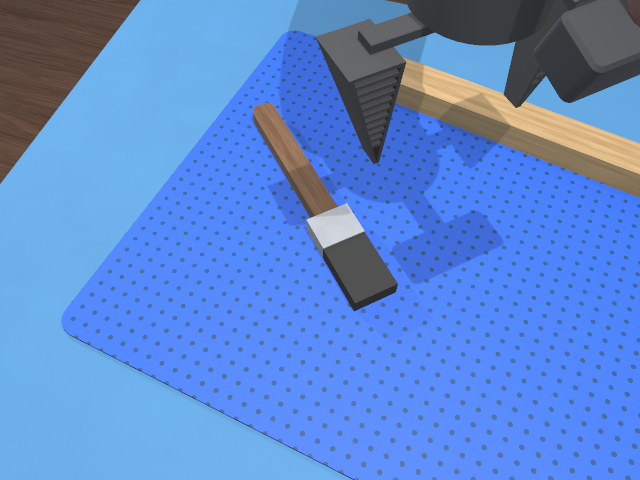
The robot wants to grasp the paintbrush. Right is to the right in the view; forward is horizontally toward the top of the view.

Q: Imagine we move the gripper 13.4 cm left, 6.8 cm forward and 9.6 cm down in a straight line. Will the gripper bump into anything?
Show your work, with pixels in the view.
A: Path of the gripper's tip: (443, 127) to (245, 146)
Height above the table: 8.7 cm to -0.9 cm
After 16.2 cm, a finger hits the table at (322, 128).
Answer: Yes
